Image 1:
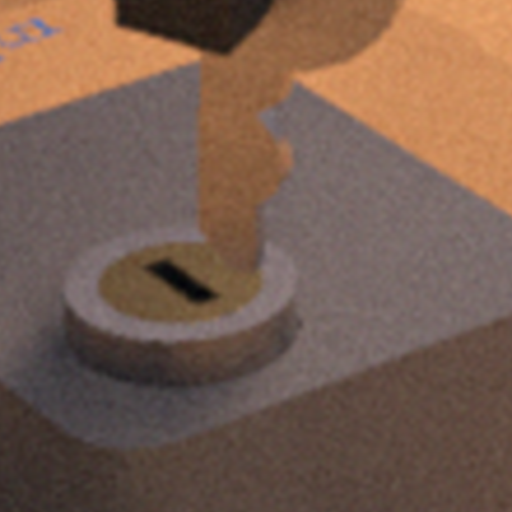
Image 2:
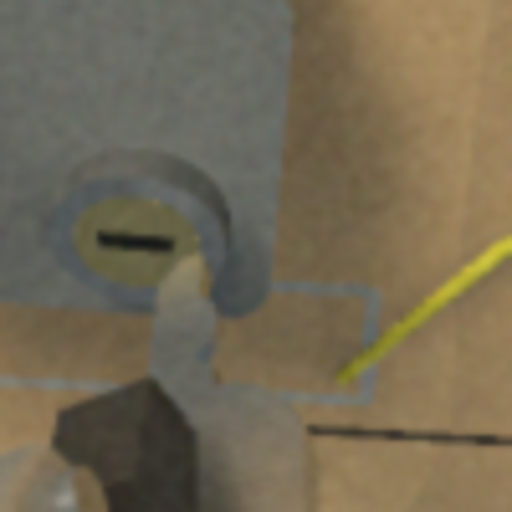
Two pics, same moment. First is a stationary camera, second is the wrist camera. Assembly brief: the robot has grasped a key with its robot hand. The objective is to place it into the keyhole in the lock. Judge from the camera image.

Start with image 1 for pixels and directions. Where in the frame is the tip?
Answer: (245, 266)
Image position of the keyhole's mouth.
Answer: (181, 282)
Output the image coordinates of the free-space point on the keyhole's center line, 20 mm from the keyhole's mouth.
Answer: (173, 63)
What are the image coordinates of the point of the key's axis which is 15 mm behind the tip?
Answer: (247, 102)
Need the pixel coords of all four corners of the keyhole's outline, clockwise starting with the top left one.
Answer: (141, 267), (166, 258), (221, 297), (196, 306)
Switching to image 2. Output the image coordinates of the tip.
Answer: (196, 260)
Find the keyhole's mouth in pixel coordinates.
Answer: (136, 242)
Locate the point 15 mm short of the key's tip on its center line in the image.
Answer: (186, 371)
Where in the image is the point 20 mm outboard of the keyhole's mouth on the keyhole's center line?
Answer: (110, 388)
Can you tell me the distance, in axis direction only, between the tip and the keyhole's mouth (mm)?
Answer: 3.8 mm
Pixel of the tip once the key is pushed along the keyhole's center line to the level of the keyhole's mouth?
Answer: (200, 235)
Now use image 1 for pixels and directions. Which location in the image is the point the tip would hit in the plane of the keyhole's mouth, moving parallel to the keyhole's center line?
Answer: (246, 307)
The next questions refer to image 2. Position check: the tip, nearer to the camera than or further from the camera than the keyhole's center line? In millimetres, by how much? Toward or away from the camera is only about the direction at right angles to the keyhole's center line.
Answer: nearer, 2.6 mm
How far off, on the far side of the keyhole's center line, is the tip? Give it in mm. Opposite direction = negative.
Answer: -2.6
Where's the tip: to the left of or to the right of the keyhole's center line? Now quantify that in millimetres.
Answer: right, 6.5 mm
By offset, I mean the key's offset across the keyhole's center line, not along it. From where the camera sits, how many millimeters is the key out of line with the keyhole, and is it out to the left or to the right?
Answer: 6.5 mm, to the right
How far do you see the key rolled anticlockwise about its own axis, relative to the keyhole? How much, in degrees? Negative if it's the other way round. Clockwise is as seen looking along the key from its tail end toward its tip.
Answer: 31
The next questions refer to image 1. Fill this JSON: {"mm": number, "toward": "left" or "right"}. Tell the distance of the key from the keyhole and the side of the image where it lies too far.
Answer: {"mm": 5.2, "toward": "right"}
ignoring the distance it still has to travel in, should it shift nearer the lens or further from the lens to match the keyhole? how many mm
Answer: further from the lens, 4.6 mm
